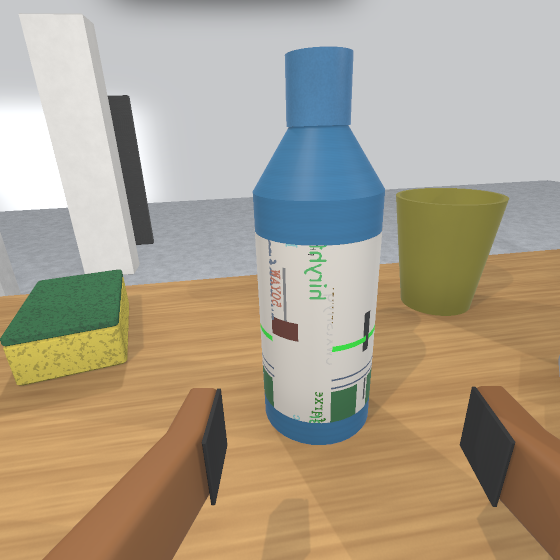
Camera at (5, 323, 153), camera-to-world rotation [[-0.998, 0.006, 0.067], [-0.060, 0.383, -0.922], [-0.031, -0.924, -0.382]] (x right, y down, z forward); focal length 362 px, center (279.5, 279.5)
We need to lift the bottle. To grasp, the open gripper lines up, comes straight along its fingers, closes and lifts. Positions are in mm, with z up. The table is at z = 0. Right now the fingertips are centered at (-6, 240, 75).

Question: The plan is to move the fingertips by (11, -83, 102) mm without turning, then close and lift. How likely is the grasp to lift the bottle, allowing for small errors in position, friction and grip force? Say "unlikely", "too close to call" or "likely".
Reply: too close to call
